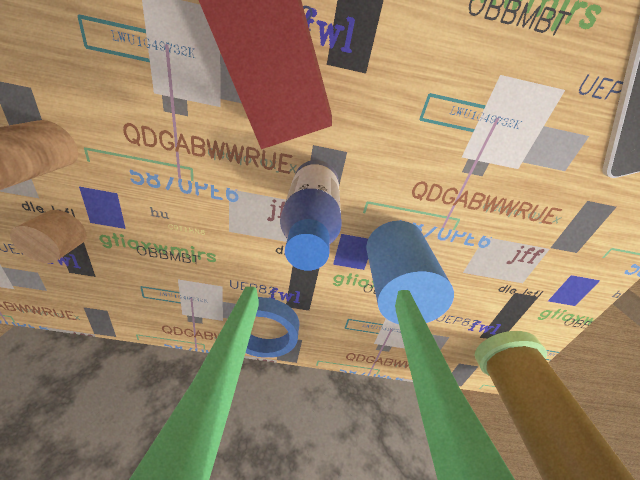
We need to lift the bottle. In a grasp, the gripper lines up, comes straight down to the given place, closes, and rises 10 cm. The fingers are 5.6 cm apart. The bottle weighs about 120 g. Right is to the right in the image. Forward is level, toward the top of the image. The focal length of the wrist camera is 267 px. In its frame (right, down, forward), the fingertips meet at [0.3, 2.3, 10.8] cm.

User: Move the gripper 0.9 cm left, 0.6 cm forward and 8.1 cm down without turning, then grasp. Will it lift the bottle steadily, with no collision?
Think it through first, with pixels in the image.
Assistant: Open fingertips: [270, 199] and [357, 200]
Their height above the table: 10.2 cm
Way in: clear.
Between the pads: nothing. They close 0.5 cm to the side of it.
Answer: No.

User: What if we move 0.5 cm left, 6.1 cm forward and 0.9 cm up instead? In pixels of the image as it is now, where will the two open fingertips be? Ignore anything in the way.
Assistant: [200, 145] and [419, 147]

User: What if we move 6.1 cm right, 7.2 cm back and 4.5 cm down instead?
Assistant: [374, 328] and [457, 330]

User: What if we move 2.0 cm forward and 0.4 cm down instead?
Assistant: [253, 248] and [402, 251]

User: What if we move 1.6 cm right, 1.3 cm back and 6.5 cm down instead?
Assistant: [309, 238] and [397, 240]
